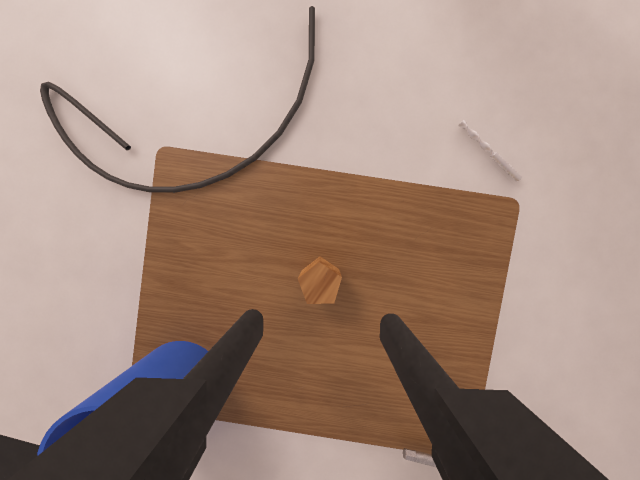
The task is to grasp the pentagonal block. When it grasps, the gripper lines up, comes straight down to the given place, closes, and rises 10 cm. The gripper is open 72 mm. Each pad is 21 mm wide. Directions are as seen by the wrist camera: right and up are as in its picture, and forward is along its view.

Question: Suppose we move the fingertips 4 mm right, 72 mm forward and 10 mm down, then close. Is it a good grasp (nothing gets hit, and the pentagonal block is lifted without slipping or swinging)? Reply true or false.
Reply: false
